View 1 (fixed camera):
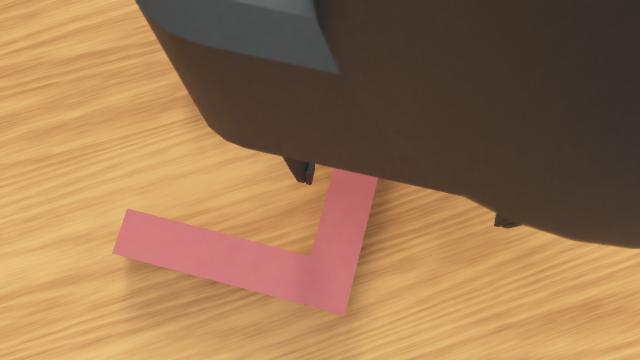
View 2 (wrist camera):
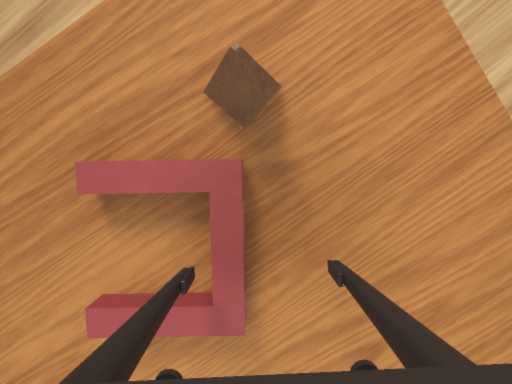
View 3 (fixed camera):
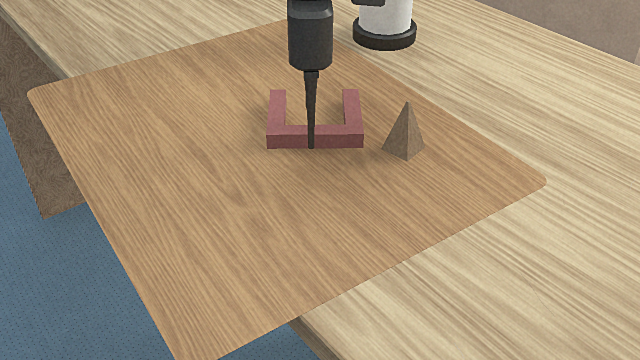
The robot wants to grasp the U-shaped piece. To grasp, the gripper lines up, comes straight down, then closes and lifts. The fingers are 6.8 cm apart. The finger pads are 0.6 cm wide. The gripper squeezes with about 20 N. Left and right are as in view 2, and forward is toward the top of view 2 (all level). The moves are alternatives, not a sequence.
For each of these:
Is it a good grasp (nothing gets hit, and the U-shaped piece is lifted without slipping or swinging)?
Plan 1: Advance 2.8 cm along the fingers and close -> Yes.
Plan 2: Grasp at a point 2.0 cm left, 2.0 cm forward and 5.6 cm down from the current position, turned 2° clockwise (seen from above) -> No.
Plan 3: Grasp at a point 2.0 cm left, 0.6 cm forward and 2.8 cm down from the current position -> Yes.
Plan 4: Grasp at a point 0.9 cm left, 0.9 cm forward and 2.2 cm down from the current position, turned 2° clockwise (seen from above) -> Yes.
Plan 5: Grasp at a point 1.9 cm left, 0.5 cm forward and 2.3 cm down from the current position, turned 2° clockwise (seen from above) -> Yes.
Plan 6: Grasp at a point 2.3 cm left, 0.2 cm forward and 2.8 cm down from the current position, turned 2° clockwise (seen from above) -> Yes.
